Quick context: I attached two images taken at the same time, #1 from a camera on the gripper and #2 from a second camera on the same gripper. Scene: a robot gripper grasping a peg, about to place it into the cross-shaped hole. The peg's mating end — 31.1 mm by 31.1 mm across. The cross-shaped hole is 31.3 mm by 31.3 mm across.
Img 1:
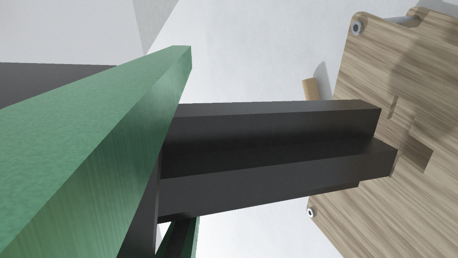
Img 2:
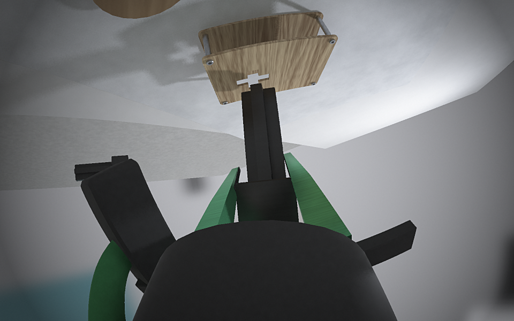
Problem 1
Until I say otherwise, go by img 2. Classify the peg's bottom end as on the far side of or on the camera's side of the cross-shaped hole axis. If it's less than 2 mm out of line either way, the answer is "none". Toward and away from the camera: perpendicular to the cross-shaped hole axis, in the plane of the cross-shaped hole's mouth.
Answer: Far side
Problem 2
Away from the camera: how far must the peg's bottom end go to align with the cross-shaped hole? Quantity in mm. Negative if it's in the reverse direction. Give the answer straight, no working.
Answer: -4
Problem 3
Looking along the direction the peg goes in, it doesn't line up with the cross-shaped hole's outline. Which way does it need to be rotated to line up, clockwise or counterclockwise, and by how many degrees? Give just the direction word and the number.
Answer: clockwise 9
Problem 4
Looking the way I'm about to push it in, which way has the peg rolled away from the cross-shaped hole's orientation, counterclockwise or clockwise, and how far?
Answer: Counterclockwise, 9°.
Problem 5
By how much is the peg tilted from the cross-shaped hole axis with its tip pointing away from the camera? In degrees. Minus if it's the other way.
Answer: 1
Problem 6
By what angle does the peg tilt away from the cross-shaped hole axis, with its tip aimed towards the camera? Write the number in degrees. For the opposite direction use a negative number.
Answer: -1
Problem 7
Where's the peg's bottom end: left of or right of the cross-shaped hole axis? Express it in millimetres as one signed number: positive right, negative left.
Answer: 1
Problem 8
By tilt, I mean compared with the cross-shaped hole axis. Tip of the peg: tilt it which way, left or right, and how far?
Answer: 9° to the left
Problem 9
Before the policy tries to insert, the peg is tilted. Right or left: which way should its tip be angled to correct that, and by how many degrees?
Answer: Left, 9 degrees
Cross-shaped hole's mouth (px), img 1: (392, 137)
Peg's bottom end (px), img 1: (361, 143)
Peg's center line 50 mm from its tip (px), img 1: (244, 155)
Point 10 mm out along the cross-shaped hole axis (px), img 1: (372, 143)
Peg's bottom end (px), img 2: (258, 91)
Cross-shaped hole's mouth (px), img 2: (253, 80)
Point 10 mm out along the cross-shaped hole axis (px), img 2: (256, 88)
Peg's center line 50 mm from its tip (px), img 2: (263, 142)
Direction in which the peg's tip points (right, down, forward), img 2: [-0.10, -0.98, 0.17]
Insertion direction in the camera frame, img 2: [-0.26, -0.95, 0.16]
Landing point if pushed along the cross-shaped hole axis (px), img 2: (255, 81)
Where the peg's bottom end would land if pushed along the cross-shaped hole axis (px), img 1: (384, 137)
